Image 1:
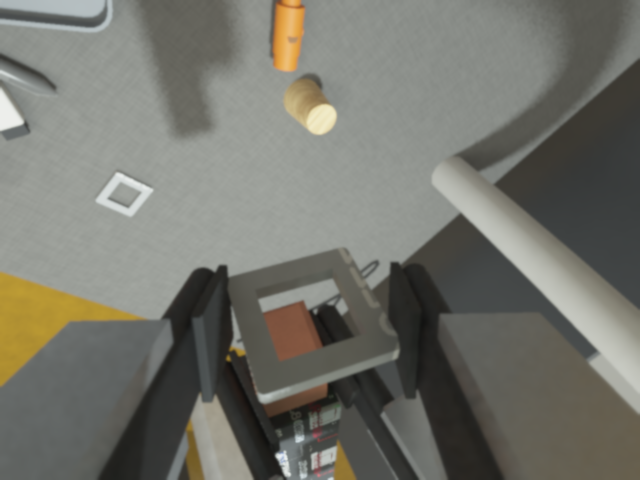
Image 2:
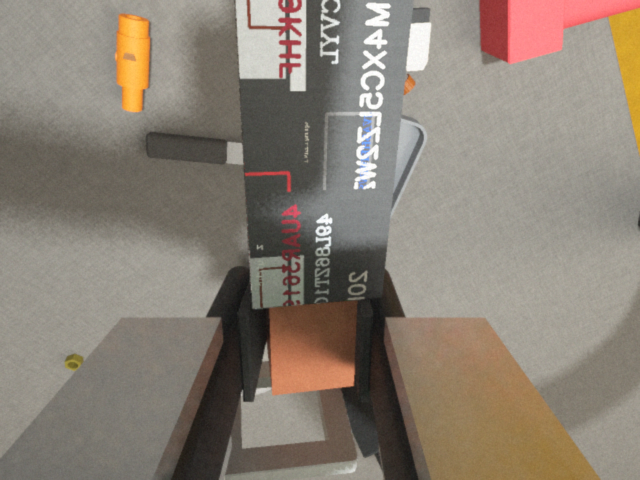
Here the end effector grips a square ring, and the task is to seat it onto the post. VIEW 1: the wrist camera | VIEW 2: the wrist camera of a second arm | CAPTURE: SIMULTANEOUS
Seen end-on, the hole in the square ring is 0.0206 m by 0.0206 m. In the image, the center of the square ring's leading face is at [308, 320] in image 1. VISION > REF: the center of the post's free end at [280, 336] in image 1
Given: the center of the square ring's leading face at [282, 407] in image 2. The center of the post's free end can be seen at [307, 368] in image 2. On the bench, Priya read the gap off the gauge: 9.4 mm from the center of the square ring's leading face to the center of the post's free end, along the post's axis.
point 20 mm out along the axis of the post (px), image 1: [274, 294]
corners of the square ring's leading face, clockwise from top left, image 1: [226, 288], [345, 256], [401, 357], [260, 406]
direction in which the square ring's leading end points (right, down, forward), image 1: [-0.02, 0.70, 0.71]
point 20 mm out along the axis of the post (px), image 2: [306, 422]
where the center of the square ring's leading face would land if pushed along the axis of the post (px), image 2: [281, 380]
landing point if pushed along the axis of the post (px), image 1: [309, 338]

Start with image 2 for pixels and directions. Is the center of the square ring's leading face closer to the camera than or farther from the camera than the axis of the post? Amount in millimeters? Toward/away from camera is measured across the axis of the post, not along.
closer, 4.1 mm

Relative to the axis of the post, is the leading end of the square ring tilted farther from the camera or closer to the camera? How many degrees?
closer, 4°

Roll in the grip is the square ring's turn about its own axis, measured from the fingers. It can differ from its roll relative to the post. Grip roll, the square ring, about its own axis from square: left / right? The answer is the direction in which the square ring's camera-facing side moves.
left

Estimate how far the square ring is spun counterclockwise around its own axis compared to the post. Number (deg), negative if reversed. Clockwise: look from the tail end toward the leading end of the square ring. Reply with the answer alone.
+1

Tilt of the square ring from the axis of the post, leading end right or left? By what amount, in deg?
right, 3°

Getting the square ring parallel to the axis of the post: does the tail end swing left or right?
right

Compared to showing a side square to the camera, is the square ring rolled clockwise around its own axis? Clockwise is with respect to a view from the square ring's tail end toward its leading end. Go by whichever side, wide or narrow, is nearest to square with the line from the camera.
yes
